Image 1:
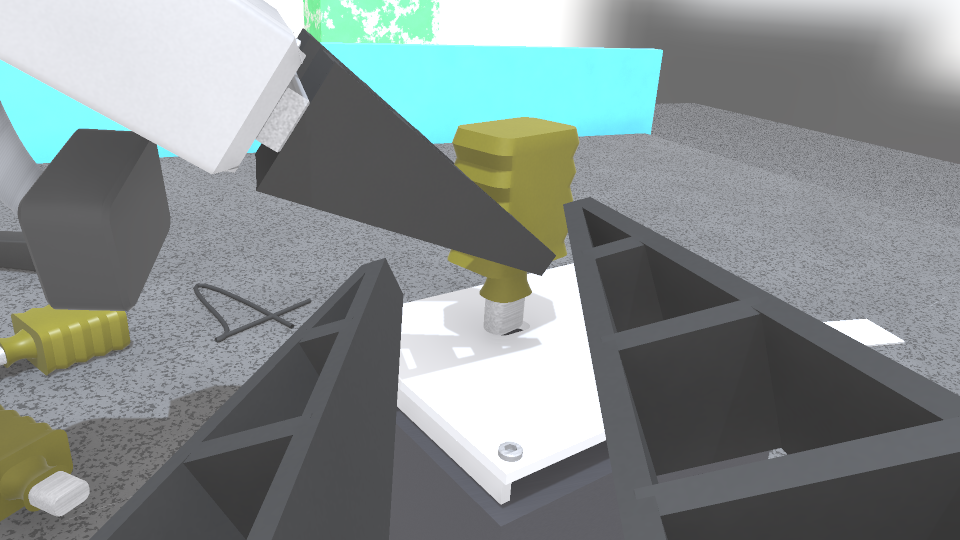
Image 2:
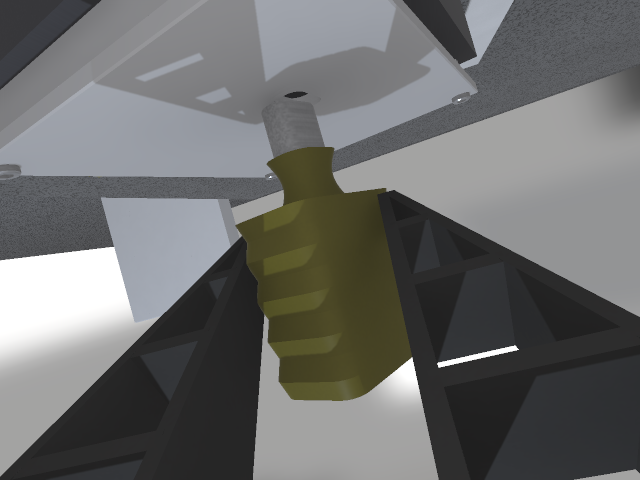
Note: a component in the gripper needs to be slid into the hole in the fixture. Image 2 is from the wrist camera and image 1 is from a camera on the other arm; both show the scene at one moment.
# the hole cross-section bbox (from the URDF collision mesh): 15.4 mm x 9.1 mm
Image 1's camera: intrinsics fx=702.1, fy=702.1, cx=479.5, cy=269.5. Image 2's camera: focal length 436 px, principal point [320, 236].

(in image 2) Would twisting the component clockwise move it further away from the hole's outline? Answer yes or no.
No

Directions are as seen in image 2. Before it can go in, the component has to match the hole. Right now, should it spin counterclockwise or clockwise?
clockwise

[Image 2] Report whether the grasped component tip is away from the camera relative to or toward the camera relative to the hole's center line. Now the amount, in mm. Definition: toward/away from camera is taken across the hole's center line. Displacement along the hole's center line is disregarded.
toward, 3 mm

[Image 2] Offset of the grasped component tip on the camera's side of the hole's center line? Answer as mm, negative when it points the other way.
+3

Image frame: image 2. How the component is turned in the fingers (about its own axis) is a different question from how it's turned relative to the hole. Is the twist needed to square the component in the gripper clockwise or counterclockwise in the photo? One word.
clockwise

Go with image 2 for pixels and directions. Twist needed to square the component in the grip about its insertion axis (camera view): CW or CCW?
CW

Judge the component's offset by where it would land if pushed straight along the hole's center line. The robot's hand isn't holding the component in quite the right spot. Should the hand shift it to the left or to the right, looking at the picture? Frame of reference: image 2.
It should shift it to the right.

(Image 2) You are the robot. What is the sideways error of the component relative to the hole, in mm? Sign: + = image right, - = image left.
-3 mm
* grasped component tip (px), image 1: [503, 326]
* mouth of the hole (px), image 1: [509, 327]
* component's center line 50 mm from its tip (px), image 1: [513, 188]
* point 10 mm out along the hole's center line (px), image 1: [511, 301]
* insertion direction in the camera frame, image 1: [-0.06, 0.93, 0.37]
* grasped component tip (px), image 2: [287, 107]
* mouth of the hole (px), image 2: [297, 101]
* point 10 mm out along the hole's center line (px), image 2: [307, 137]
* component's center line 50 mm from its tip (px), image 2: [340, 293]
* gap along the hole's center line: 2 mm
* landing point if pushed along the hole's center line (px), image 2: [285, 101]
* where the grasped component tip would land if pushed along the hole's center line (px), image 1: [502, 331]

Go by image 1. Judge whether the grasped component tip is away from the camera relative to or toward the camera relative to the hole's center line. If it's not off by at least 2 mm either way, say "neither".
toward
